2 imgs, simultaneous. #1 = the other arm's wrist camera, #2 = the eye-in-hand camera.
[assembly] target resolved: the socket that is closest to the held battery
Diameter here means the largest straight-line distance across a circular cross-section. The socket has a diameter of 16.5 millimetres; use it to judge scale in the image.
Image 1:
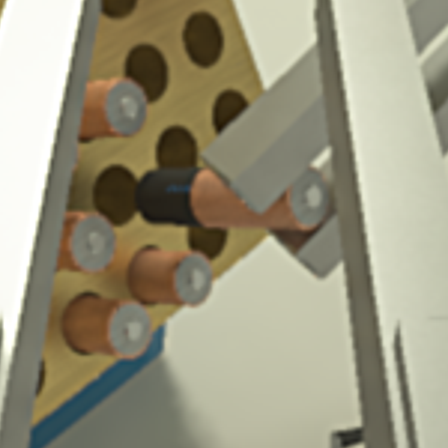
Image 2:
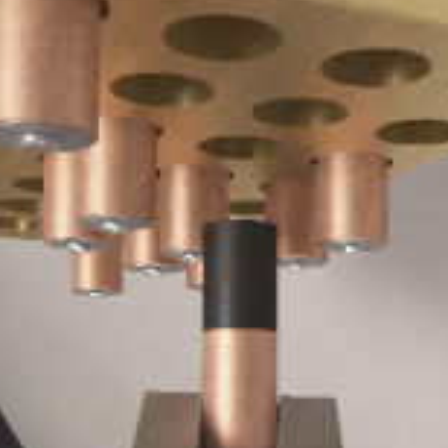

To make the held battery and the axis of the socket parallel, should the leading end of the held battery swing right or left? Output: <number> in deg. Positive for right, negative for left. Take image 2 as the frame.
0.1
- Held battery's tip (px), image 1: [154, 197]
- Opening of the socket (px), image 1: [117, 195]
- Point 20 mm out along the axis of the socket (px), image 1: [170, 196]
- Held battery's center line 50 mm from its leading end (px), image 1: [309, 197]
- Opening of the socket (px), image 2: [241, 147]
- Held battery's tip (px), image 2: [240, 225]
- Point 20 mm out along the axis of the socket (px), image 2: [240, 253]
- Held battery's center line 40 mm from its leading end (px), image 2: [239, 439]
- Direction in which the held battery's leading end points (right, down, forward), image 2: [0.00, -1.00, 0.05]
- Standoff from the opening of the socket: 14.7 mm
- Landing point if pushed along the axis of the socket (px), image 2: [241, 148]
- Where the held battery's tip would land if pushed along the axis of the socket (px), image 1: [116, 196]
